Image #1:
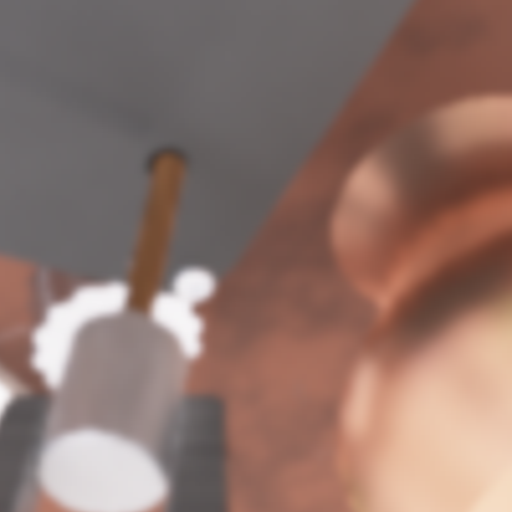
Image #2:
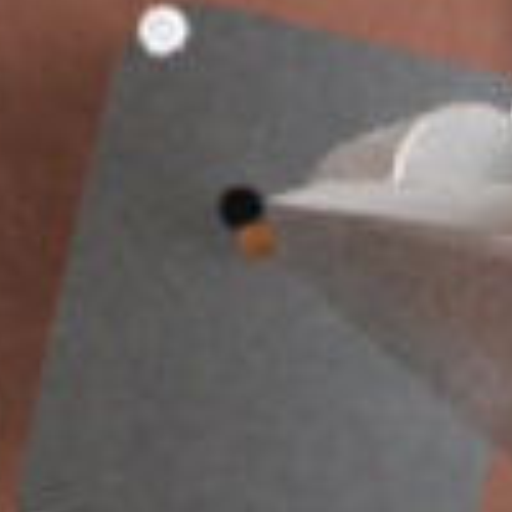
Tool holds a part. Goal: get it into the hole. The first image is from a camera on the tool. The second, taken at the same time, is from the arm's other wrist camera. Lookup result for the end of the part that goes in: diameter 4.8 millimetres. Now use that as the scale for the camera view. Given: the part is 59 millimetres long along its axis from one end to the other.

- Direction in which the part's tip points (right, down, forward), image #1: [0.07, -0.62, 0.78]
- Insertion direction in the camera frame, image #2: [-0.01, 0.05, 1.00]
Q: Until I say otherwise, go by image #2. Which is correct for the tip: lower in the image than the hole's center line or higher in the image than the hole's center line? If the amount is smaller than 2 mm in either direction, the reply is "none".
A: Lower
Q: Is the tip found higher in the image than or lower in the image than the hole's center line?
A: Lower
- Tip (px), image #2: [253, 242]
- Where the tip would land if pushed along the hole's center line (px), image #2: [251, 240]
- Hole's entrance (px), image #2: [241, 208]
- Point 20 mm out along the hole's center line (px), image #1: [186, 248]
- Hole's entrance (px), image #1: [166, 165]
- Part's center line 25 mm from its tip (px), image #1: [144, 281]
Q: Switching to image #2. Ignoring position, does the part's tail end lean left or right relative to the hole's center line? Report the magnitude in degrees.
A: Right, 16 degrees
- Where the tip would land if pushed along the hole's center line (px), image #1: [164, 143]
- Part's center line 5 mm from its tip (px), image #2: [266, 239]
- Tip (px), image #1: [170, 165]
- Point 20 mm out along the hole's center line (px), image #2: [248, 210]
